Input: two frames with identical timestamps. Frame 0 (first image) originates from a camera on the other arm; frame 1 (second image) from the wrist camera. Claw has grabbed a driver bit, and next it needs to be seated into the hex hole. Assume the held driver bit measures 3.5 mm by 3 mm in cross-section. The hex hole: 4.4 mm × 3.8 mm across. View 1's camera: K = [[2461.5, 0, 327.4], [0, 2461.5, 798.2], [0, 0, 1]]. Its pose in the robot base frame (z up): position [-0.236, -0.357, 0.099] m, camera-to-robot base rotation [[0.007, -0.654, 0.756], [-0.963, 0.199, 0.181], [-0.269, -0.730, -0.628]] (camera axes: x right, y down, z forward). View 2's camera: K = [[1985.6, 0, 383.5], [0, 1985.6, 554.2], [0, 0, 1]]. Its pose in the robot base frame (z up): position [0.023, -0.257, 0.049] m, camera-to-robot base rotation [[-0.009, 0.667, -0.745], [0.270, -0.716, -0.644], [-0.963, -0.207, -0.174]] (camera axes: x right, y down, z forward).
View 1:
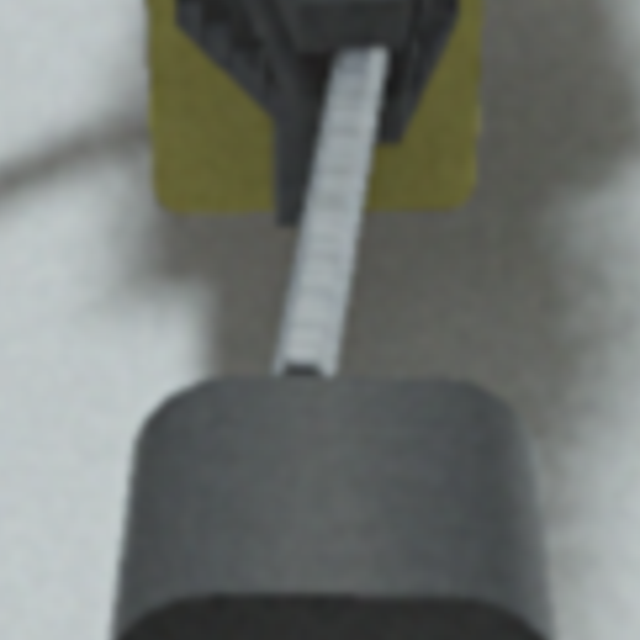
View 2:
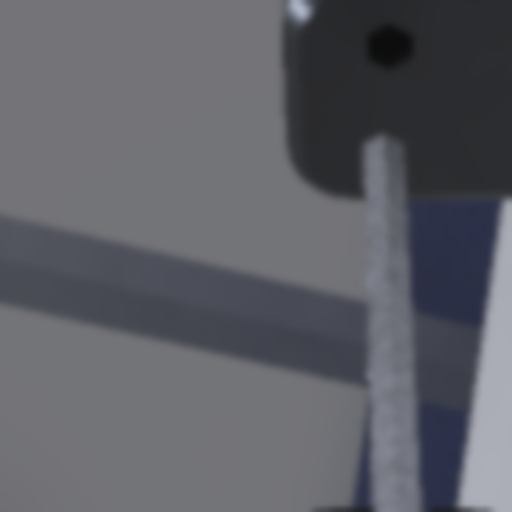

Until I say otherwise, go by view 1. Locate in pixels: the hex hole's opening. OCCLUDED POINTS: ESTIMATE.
(246, 507)

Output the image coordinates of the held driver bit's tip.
(301, 384)

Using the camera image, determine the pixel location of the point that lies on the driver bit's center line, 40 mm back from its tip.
(353, 96)

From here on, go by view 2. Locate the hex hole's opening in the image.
(389, 47)

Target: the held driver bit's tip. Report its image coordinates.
(384, 151)

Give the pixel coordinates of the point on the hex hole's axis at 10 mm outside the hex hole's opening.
(389, 107)

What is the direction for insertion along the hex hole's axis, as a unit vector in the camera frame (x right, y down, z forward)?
[0.01, -0.67, 0.75]

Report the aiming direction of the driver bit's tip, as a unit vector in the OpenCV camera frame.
[-0.02, -0.72, 0.69]

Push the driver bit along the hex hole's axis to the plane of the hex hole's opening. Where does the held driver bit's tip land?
(385, 77)

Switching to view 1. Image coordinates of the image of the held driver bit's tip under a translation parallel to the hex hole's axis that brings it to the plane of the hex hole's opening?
(297, 501)

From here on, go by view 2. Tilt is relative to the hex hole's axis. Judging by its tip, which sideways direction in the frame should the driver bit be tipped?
Right

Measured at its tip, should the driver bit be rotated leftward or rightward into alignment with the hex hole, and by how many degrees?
Rightward, 2°

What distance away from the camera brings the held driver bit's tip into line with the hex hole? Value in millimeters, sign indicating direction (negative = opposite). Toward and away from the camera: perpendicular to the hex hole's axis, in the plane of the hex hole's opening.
-2.8

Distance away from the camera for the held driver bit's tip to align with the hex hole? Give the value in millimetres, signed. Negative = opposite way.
-2.8

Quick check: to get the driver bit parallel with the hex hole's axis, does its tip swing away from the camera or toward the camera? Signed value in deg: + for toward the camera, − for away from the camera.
-4

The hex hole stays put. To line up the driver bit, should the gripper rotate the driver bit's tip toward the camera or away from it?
Rotate the tip 4° away from the camera.
